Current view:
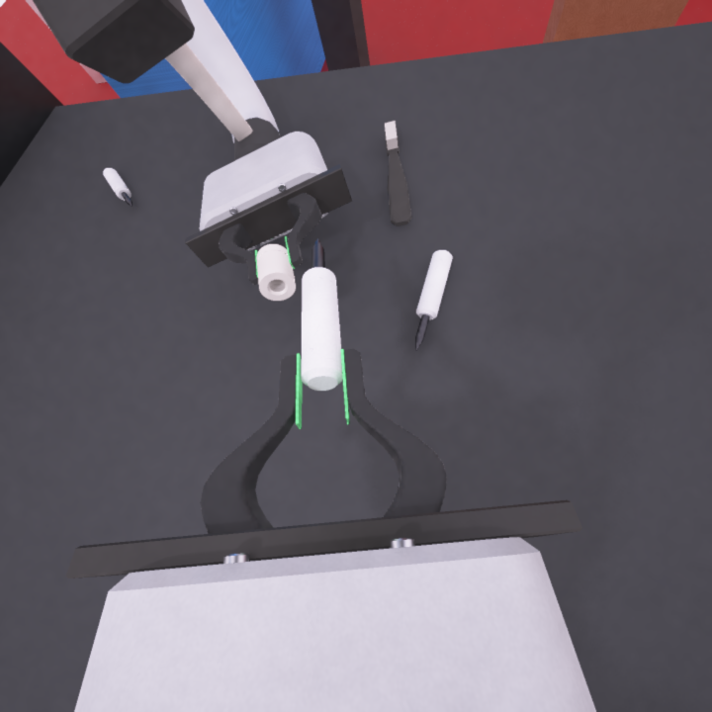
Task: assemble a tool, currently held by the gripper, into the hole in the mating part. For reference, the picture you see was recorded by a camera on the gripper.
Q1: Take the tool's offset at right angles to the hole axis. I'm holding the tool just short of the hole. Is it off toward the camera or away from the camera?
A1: It's off toward the camera.
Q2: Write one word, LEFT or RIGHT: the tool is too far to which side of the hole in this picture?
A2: RIGHT
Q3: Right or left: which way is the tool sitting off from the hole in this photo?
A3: right
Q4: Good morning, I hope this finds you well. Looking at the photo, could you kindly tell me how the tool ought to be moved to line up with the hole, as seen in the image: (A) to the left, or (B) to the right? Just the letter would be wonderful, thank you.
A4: A
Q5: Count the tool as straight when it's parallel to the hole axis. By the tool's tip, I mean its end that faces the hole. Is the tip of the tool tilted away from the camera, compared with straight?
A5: No
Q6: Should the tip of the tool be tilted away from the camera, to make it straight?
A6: Yes
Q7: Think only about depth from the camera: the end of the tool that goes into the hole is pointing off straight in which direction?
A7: Toward the camera
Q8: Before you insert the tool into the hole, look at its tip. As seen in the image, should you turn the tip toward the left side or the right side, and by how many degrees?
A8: The left side, 8 degrees
